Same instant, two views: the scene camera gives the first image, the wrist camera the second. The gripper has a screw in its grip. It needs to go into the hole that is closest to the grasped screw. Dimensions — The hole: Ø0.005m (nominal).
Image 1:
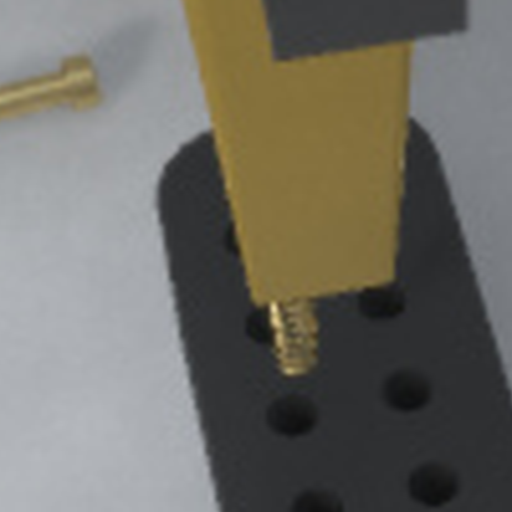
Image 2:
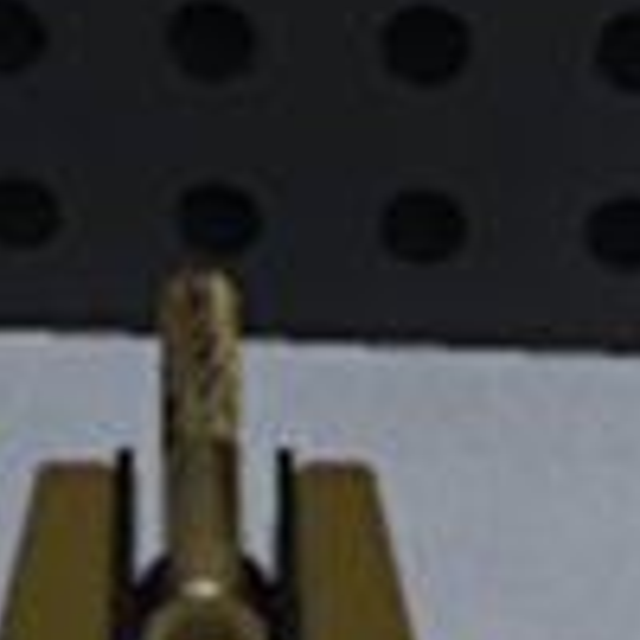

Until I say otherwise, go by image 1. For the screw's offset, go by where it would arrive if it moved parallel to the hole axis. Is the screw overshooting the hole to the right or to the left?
right
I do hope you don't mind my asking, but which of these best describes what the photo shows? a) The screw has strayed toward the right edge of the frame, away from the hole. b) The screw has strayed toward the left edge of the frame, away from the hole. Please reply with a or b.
a
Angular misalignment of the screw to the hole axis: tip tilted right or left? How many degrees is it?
1 degree left
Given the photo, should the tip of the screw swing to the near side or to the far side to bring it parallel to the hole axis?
near side
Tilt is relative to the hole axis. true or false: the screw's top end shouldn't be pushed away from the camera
false
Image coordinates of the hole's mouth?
[292, 415]
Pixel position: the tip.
[297, 357]
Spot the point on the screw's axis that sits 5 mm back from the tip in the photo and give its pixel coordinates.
[295, 331]
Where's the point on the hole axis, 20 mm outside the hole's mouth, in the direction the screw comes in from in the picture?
[276, 288]
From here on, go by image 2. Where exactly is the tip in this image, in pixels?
[198, 299]
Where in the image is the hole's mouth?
[217, 220]
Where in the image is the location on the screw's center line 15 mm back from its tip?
[202, 479]
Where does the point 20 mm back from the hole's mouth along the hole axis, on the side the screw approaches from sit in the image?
[171, 447]
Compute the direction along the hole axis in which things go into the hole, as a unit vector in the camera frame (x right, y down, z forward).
[0.12, -0.65, 0.75]
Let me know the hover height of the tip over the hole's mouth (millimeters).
9.0
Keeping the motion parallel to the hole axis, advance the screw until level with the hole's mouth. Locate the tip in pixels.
[218, 203]
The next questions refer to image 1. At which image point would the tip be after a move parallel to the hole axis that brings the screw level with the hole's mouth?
[304, 413]
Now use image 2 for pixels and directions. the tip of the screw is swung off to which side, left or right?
left
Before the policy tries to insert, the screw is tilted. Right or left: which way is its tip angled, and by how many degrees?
Left, 7 degrees
